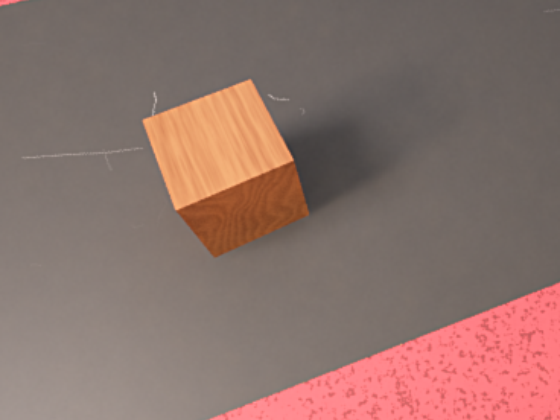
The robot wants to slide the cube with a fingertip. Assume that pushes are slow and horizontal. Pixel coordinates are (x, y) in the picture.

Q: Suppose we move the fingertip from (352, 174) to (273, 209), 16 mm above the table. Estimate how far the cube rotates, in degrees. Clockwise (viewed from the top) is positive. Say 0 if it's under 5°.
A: 38
